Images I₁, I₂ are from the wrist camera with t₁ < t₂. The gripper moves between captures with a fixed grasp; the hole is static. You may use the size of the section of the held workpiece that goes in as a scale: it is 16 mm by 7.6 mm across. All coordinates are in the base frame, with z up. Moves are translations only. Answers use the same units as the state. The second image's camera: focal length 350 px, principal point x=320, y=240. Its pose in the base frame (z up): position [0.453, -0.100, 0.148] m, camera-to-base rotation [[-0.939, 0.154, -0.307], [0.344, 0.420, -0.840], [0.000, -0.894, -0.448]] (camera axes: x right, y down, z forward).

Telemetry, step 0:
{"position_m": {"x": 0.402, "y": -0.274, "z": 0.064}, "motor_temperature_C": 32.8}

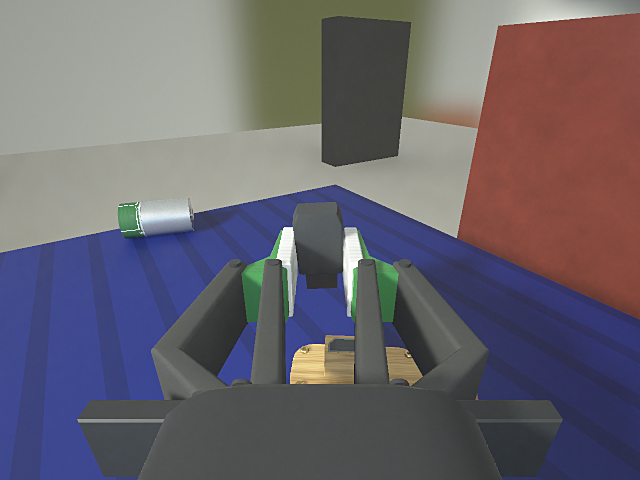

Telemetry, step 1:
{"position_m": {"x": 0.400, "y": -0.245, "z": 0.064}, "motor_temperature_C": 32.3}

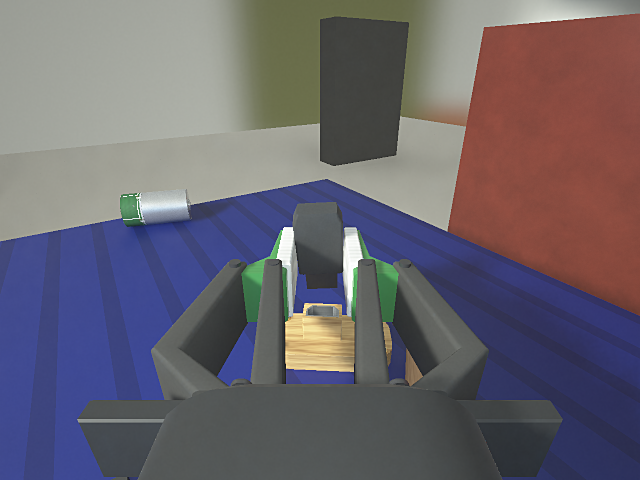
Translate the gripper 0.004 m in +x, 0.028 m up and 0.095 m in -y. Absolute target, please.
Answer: {"x": 0.404, "y": -0.340, "z": 0.092}
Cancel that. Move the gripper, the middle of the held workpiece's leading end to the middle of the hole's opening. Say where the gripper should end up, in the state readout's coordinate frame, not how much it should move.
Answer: {"x": 0.400, "y": -0.244, "z": 0.046}
